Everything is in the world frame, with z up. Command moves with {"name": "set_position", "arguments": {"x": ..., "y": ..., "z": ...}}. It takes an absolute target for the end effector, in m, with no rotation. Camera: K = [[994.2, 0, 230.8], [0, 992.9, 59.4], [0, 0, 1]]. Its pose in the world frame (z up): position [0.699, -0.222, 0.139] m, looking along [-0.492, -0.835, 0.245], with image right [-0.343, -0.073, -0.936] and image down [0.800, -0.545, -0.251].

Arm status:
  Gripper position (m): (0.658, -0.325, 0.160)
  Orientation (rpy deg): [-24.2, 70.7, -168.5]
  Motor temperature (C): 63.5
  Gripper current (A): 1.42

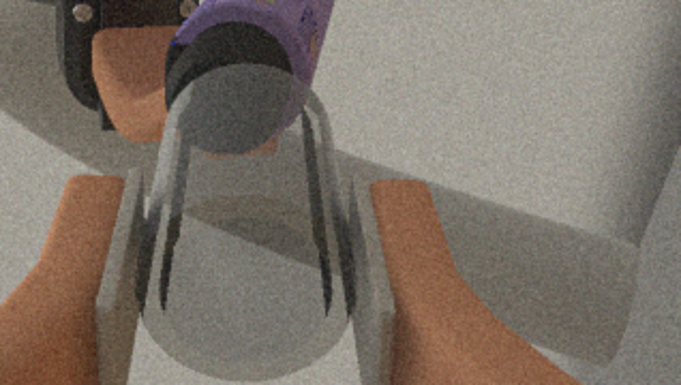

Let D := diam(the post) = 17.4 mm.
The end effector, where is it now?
(0.658, -0.325, 0.160)
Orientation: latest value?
[-24.2, 70.7, -168.5]
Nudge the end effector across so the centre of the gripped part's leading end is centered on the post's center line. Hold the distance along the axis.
{"name": "set_position", "arguments": {"x": 0.657, "y": -0.323, "z": 0.165}}
